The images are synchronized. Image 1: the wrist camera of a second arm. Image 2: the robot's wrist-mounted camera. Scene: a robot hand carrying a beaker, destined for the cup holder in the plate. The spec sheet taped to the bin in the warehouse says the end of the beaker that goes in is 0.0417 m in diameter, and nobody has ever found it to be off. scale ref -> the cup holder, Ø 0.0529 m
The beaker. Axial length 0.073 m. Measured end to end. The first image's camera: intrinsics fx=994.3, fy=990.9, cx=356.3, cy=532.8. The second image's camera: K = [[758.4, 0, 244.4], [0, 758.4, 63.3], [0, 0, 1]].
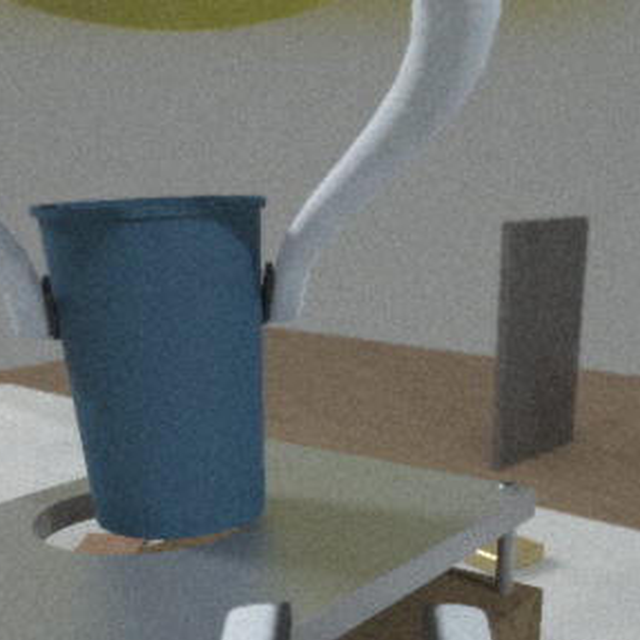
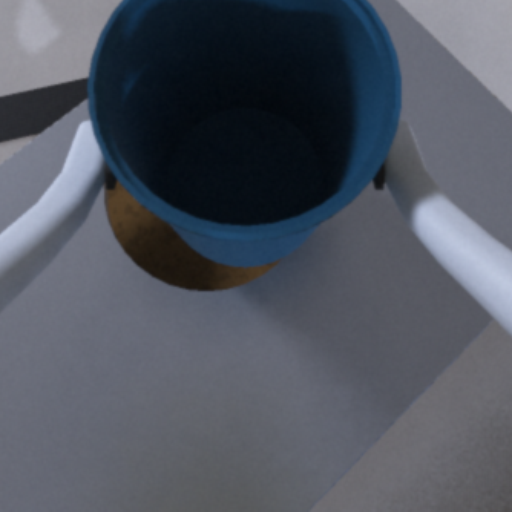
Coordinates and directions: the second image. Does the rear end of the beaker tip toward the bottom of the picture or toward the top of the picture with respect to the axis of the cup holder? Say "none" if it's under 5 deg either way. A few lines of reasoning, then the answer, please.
Lower end at [244, 183]
50 mm back along its center line: [244, 123]
If it were straight, that would be at [253, 122]
The difference has a component of 1.1 px toward the bottom of the picture
At about 4.91 px/mm, that's 1.1 / 4.91 = 0.2 mm
Its rear end leans asin(0.2 / 50) = 0° that way
Final answer: none
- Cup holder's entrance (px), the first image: [143, 516]
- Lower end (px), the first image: [181, 509]
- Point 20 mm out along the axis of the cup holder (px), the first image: [136, 437]
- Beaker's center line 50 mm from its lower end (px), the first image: [160, 307]
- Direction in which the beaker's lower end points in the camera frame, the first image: [0.04, 0.93, 0.36]
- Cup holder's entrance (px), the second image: [207, 184]
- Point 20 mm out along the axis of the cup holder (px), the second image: [206, 163]
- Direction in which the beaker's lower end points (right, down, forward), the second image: [0.00, 0.38, 0.93]
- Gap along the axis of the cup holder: 0.9 mm
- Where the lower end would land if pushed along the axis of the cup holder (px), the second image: [244, 184]
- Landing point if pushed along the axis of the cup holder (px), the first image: [181, 512]
